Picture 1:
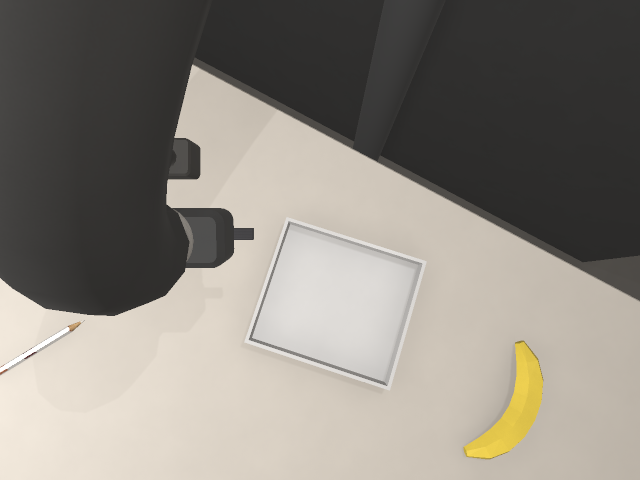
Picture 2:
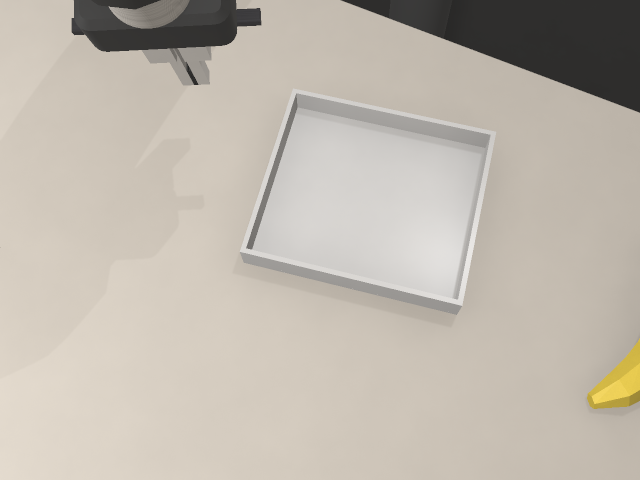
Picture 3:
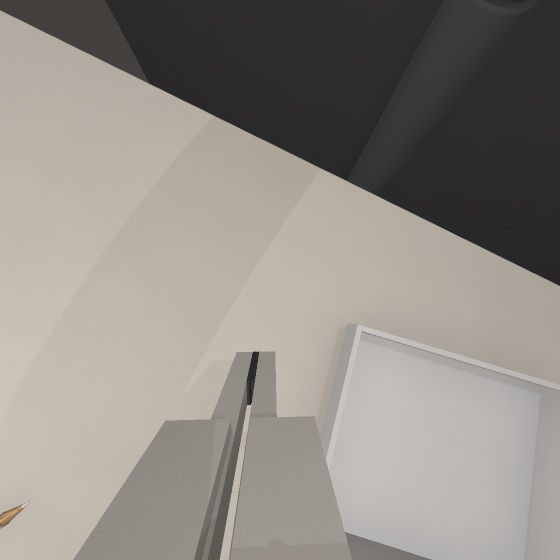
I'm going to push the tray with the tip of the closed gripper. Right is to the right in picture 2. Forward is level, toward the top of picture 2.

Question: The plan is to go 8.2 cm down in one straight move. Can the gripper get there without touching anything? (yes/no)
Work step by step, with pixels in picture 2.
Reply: Path of the gripper's tip: (196, 78) to (213, 131)
Height above the table: 7.1 cm to -1.1 cm
After 7.0 cm, a finger hits the table at (212, 130).
Answer: no
